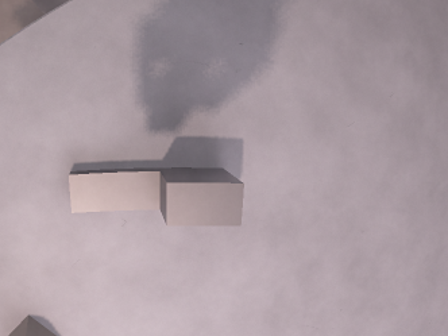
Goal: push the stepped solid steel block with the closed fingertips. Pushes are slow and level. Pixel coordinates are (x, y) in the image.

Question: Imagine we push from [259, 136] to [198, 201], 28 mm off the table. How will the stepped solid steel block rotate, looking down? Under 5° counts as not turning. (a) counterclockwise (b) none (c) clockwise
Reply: c
